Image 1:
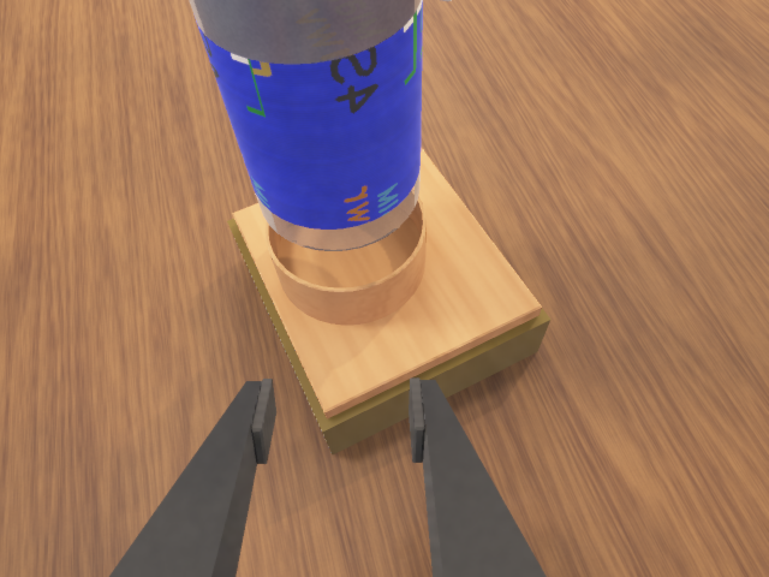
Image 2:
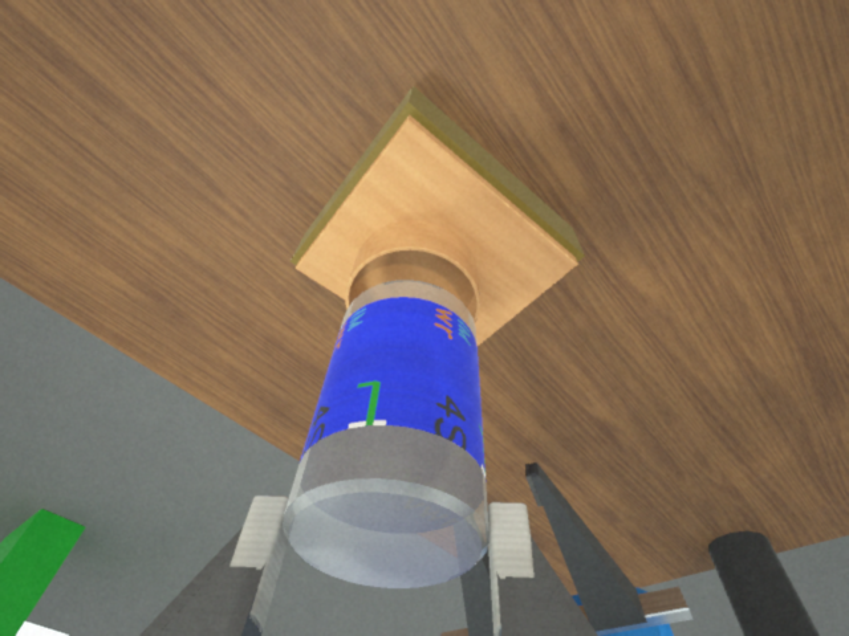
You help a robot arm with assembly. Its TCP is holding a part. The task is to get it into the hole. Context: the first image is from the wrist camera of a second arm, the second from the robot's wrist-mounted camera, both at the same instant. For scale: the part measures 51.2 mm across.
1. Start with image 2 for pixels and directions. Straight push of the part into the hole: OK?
Yes. It's lined up and straight, so push it straight in.
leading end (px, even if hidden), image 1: [339, 189]
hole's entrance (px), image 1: [345, 222]
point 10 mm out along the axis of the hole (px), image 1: [342, 203]
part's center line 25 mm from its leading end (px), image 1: [330, 130]
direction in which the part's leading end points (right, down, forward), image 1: [0.04, 0.53, 0.85]
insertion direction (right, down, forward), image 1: [0.05, 0.53, 0.85]
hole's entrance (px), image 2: [412, 306]
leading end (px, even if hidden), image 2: [409, 332]
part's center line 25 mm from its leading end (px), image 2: [404, 379]
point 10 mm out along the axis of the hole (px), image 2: [410, 321]
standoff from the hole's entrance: 16.9 mm
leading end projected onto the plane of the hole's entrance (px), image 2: [412, 306]
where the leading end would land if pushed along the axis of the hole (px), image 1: [345, 222]
